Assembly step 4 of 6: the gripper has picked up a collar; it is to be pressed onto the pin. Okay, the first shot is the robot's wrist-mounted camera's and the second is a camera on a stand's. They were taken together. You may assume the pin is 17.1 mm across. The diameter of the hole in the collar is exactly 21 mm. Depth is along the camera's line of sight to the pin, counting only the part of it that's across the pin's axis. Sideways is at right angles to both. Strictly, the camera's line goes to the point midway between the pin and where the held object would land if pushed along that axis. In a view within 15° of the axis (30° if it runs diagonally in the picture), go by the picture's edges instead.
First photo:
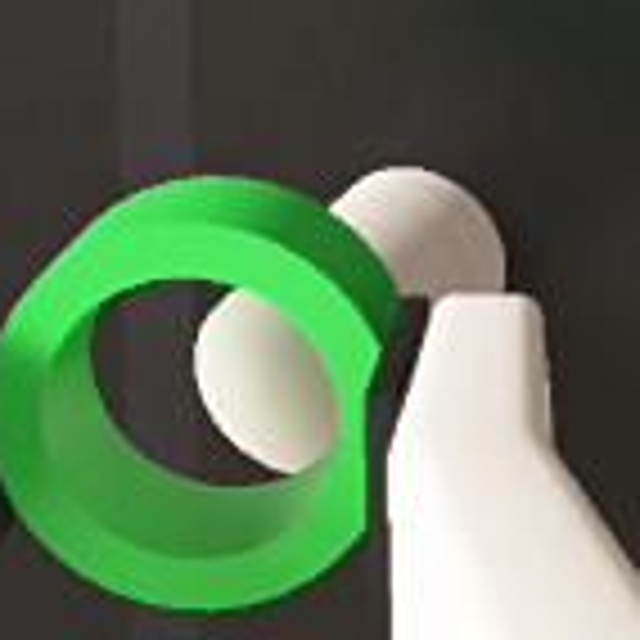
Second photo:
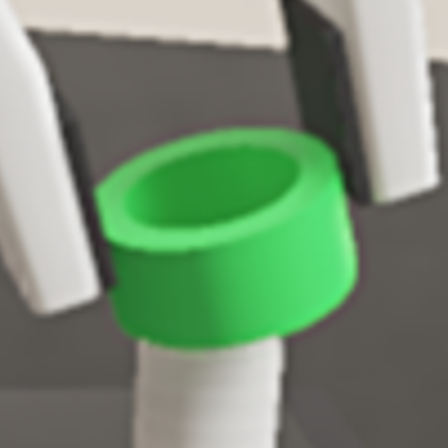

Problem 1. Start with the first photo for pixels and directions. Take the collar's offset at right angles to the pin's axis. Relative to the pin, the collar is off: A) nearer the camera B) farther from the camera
A
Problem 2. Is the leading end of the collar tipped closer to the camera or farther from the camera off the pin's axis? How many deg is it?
farther, 19.2 deg
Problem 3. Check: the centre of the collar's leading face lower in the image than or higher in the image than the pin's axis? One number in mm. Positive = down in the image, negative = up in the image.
-4.8
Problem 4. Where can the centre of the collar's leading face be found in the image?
(227, 358)
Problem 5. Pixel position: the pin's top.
(289, 383)
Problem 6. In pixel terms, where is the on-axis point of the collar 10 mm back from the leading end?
(201, 403)
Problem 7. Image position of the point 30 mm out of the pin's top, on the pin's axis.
(90, 582)
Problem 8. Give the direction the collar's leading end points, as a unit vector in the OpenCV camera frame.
[0.00, -0.25, 0.97]
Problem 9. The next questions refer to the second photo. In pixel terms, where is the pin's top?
(210, 340)
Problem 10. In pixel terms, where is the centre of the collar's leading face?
(233, 288)
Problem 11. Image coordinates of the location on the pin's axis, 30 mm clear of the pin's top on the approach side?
(226, 97)
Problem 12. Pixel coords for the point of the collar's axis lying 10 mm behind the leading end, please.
(217, 214)
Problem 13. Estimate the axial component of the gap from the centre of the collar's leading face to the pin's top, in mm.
8.3 mm
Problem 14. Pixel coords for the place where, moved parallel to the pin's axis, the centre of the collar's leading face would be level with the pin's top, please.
(229, 355)
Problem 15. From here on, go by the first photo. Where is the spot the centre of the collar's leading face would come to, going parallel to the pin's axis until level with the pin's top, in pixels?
(277, 312)
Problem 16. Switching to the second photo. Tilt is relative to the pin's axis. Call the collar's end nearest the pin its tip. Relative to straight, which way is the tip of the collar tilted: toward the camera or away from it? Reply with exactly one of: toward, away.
away
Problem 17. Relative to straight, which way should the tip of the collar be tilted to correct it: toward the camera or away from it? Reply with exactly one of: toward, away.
toward
